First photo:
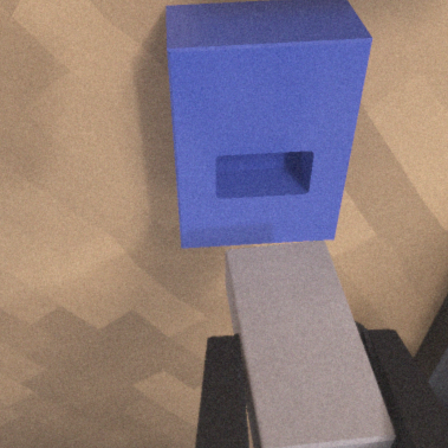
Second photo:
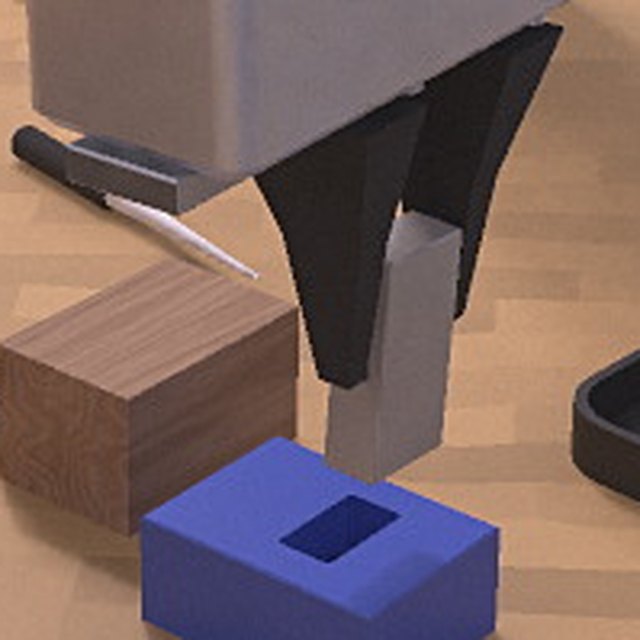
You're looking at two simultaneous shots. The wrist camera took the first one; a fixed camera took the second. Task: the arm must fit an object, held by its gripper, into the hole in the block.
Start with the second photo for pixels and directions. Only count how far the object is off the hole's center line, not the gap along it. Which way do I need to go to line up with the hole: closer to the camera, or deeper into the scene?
Deeper into the scene.
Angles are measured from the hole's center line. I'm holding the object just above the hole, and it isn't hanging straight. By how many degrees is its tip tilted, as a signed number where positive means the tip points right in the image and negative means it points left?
-3°
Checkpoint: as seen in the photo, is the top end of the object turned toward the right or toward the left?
right
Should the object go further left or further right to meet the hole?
left
